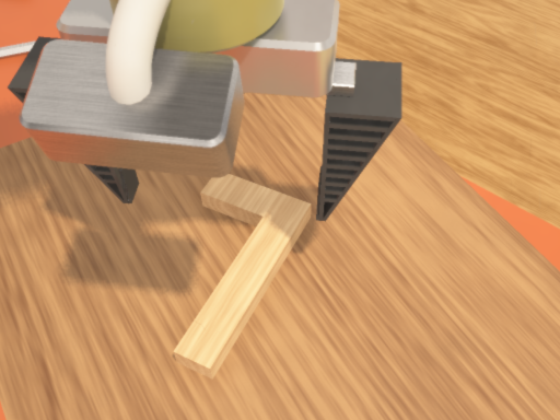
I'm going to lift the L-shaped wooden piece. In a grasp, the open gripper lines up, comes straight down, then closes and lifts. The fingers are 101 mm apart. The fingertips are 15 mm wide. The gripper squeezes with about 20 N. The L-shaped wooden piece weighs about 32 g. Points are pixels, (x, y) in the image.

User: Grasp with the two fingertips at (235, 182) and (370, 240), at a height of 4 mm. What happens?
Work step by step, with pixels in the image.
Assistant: Way in: a finger hits the L-shaped wooden piece at (232, 175).
Answer: A finger hits the L-shaped wooden piece on the way in.
